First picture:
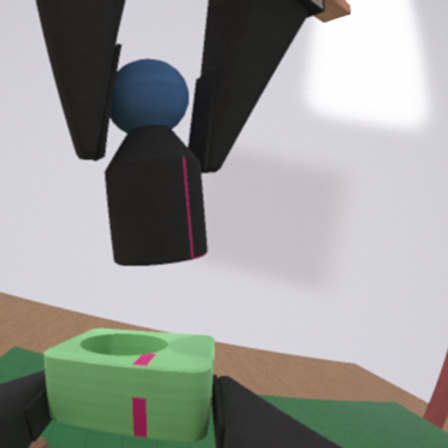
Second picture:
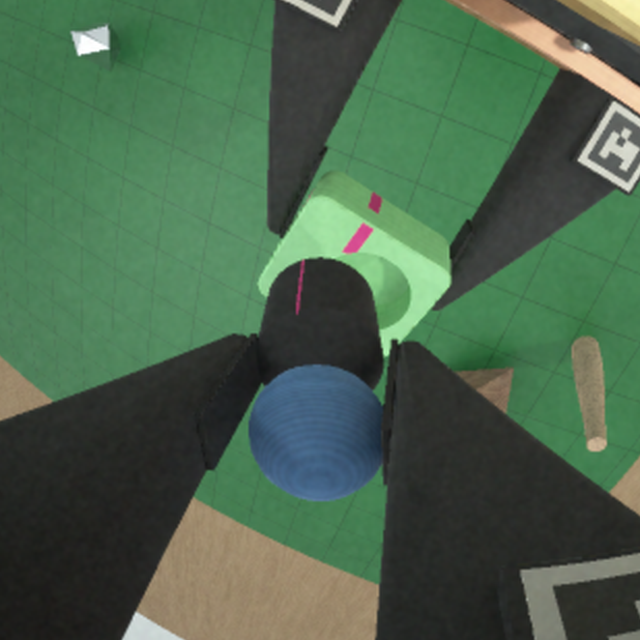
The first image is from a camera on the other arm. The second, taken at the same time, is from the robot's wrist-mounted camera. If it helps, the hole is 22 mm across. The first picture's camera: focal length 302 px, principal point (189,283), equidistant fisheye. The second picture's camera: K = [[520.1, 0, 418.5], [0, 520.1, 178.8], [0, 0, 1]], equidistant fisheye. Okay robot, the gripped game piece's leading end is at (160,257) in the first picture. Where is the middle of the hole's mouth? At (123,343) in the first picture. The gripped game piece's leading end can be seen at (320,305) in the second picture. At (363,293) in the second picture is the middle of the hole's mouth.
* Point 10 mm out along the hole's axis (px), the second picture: (357,319)
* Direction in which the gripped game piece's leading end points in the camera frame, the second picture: [-0.16, -0.25, 0.95]
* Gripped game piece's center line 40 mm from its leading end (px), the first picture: (145,79)
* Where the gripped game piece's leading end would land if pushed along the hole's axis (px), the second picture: (339,250)
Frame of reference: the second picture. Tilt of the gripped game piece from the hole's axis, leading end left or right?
Left
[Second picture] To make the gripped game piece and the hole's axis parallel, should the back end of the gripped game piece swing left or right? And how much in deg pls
Left, 8°
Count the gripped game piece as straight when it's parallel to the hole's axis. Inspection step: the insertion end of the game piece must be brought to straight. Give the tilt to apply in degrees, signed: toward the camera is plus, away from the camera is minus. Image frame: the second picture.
9°
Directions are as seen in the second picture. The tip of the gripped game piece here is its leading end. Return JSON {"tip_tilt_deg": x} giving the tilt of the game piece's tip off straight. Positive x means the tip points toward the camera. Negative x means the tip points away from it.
{"tip_tilt_deg": -9}
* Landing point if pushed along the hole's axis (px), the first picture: (159,353)
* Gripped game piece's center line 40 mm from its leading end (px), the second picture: (318,459)
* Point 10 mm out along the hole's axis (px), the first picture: (123,303)
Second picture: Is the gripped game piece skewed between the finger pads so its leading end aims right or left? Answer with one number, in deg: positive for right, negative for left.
-9
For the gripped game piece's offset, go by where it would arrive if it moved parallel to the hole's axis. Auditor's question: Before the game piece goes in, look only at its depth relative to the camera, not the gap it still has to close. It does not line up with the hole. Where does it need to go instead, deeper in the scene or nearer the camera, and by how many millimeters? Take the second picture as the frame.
Deeper in the scene, 9.4 mm
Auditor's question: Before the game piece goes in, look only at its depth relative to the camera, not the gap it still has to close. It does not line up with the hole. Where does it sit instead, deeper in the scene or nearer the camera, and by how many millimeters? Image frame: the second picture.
Nearer the camera, 9.4 mm
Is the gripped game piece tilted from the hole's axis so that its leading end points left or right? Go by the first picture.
Right
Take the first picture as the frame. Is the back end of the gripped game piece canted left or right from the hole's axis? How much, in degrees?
Left, 8°
